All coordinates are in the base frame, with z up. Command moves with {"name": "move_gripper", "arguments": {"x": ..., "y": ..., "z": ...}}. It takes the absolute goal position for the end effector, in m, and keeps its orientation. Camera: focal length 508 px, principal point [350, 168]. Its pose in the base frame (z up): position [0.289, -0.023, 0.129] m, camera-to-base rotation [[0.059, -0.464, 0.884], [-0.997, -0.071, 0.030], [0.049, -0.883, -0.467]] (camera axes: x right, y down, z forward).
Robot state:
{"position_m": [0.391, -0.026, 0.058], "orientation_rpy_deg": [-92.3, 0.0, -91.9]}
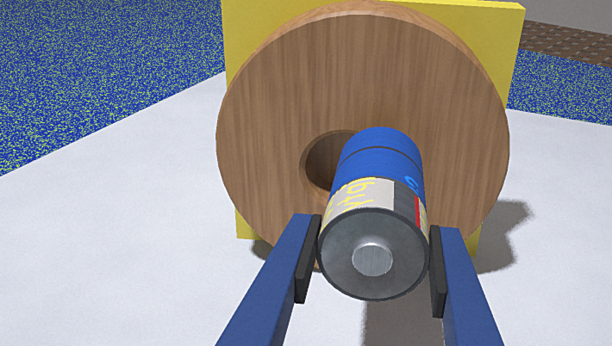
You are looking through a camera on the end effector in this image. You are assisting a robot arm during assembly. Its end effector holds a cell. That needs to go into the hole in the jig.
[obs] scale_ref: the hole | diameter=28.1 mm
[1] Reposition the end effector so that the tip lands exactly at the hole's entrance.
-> {"name": "move_gripper", "arguments": {"x": 0.403, "y": -0.014, "z": 0.048}}
